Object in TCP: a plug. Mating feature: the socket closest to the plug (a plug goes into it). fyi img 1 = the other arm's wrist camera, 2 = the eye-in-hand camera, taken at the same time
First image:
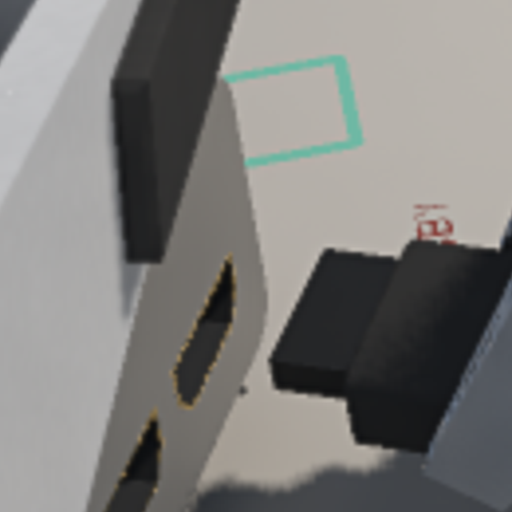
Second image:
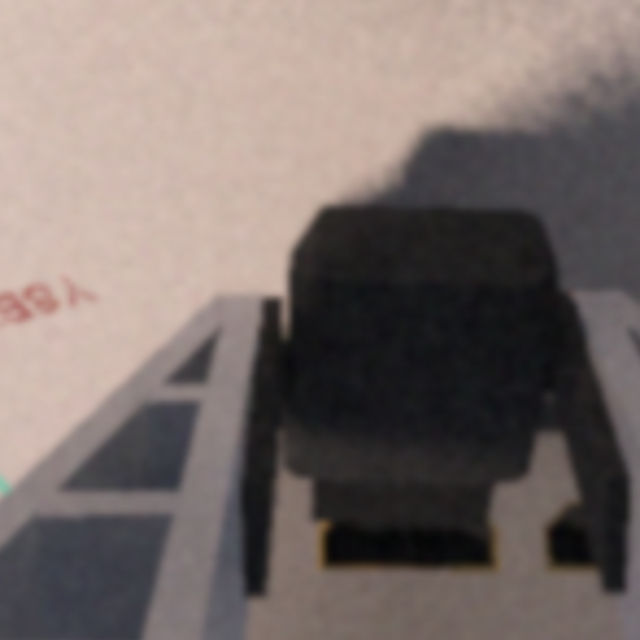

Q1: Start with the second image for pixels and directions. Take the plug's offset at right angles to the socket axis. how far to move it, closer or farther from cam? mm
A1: farther, 2 mm
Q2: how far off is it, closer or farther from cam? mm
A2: closer, 2 mm
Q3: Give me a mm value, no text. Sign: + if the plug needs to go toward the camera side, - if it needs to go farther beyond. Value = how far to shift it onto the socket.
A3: -2
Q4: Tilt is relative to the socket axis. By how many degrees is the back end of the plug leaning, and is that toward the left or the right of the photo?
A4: 2°, toward the right.
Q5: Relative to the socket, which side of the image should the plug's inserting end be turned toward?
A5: Right
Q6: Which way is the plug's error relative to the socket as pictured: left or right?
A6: Left
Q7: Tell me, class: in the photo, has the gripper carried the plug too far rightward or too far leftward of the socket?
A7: It has carried it too far leftward.
